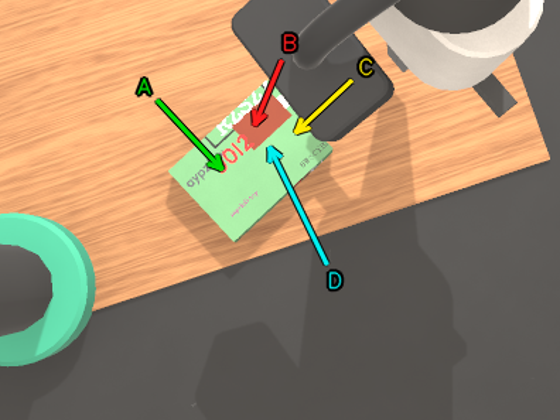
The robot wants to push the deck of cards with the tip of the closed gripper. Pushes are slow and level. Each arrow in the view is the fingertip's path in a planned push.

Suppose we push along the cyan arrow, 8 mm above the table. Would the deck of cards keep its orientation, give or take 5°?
No.

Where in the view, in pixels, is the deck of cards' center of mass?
[251, 161]

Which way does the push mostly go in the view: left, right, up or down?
up
